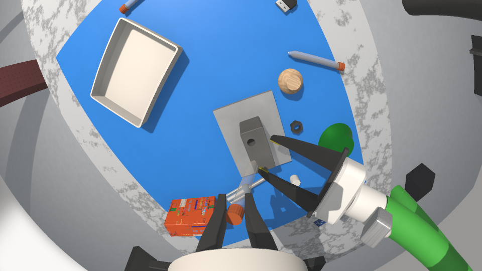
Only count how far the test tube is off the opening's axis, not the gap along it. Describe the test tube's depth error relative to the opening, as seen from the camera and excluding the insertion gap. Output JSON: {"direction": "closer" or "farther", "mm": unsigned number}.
{"direction": "farther", "mm": 3.4}
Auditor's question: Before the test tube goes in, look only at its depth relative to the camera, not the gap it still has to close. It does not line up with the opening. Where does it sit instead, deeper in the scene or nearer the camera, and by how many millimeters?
Deeper in the scene, 3.4 mm
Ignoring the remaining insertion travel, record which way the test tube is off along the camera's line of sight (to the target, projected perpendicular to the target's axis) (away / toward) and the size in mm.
Away, 3.4 mm
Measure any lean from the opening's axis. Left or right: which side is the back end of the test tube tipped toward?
Left
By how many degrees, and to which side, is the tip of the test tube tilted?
14° to the right
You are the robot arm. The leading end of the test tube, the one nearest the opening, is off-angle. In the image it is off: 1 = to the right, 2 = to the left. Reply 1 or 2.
1
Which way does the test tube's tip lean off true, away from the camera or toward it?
Away
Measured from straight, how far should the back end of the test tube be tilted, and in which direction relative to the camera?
7°, away from the camera
